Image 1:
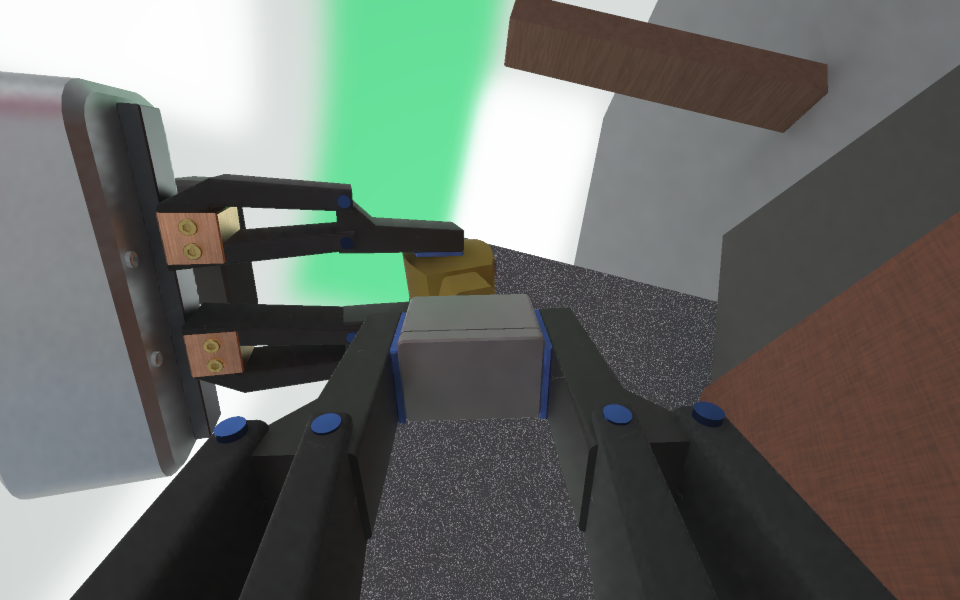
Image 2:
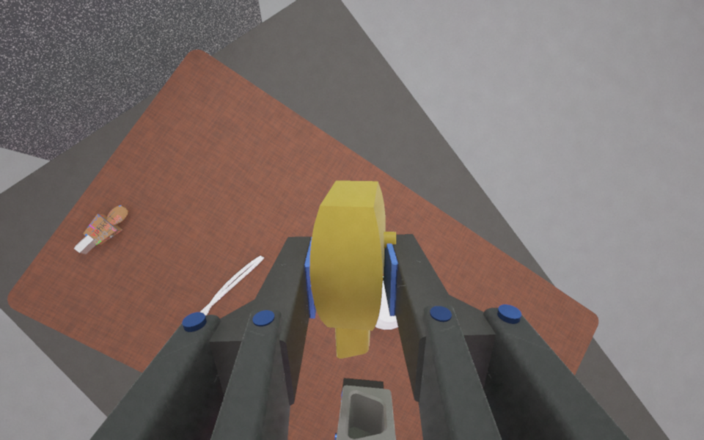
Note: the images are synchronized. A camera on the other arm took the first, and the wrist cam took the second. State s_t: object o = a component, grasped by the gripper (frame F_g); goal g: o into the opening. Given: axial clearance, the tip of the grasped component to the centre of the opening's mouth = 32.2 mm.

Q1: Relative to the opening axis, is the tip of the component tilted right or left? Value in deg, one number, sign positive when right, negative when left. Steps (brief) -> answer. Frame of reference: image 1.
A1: Tip at (475, 304)
50 mm back along its center line: (444, 267)
If it were straight, that would be at (472, 259)
The difference has a component of 29.1 px left
At about 2.1 px/mm, that's 29.1 / 2.1 = 13.9 mm
Its rear end leans asin(13.9 / 50) = 16° that way, so its tip points right
Final answer: 16
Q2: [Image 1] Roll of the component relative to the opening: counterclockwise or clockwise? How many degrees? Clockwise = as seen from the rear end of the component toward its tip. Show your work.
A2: Across its tip, its midline runs from (447, 310) to (501, 299)
Matched to the opening, that would run from (447, 308) to (501, 300)
So it's rolled about 3° clockwise
Final answer: clockwise, 3°
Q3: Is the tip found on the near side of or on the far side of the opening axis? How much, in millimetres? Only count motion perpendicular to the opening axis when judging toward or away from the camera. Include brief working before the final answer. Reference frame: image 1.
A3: Image 1: tip at (475, 304), opening at (470, 331)
Image 2: tip at (355, 339), opening at (366, 413)
Let g be the gap along the axis, d the offset away from image 1's camera, and s the offset to the right in image 1
s ≈ 1.7 mm
In image 1 it looks 9.7 mm out along the axis: 0.49 g - 0.87 d + 0.01 s = 9.7
In image 2 it looks 25.4 mm out along the axis: 0.76 g - 0.02 d + 0.65 s = 25.4
Solving: g = 32.2 mm, d = 7.0 mm
Final answer: far side, 7.0 mm
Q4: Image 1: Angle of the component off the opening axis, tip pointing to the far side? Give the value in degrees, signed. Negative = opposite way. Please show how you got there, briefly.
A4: Tip at (475, 304)
50 mm back along its center line: (444, 267)
If it were straight, that would be at (472, 259)
The difference has a component of 5.2 px to the far side
At about 1.98 px/mm, that's 5.2 / 1.98 = 2.6 mm
Its rear end leans asin(2.6 / 50) = 3° that way, so its tip points to the near side
Final answer: -3
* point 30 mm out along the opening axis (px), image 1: (469, 289)
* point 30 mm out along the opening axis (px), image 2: (371, 347)
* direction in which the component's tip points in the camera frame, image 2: [0.02, 0.92, 0.40]
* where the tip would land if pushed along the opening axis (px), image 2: (350, 408)
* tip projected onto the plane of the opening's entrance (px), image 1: (477, 351)
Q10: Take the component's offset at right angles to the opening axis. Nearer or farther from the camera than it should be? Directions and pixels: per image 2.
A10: farther
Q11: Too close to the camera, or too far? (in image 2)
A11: Too far.
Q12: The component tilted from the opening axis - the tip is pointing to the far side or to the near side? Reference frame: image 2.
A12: far side
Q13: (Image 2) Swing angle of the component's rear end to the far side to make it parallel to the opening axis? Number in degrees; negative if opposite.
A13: 16
